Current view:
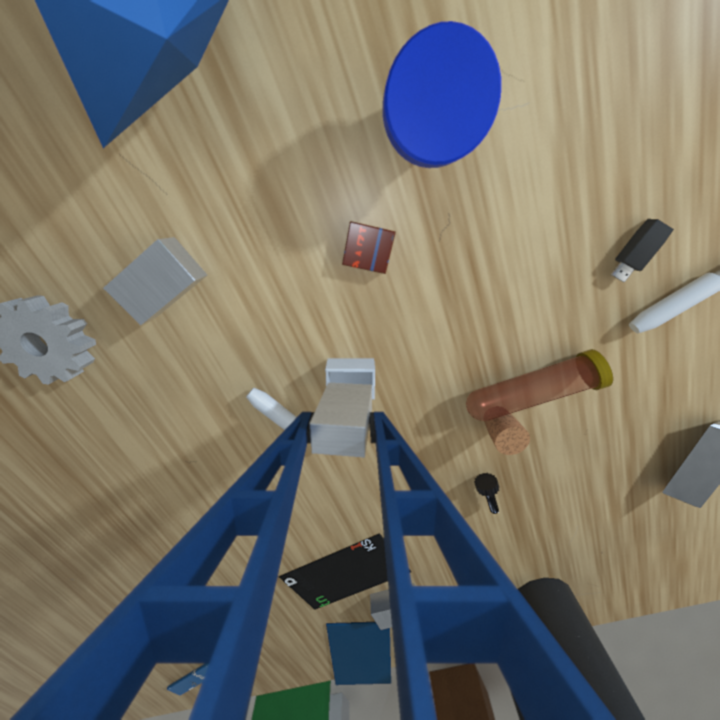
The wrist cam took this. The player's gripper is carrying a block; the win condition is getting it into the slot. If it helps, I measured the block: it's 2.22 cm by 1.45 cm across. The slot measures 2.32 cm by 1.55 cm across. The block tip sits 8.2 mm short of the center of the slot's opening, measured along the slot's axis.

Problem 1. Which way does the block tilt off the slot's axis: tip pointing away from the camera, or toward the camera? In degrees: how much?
away, 2 degrees
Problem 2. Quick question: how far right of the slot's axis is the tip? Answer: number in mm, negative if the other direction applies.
0
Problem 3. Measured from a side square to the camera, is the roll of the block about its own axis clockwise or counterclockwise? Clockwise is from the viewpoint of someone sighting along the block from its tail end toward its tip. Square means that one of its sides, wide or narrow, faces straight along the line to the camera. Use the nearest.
counterclockwise
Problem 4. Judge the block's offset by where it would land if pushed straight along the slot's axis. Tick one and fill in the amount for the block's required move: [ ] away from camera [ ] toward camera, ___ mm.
Toward camera, 2 mm
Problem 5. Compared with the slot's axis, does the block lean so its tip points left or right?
right
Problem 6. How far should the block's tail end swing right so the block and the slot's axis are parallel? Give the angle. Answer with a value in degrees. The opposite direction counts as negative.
+7
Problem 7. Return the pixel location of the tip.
(350, 396)
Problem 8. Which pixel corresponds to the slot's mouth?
(350, 384)
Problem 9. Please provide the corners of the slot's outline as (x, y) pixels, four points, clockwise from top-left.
(328, 371), (372, 371), (372, 397), (328, 397)
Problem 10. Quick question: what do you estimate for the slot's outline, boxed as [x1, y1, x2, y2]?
[328, 371, 372, 397]
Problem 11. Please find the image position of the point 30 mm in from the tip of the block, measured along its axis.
(340, 429)
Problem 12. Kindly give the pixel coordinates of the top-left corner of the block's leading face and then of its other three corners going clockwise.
(328, 382), (372, 384), (371, 409), (329, 407)
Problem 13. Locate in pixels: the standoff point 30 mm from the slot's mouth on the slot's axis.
(349, 417)
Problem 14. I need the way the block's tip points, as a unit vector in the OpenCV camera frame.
[0.12, -0.36, 0.92]
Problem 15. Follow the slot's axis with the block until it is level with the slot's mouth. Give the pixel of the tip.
(350, 388)
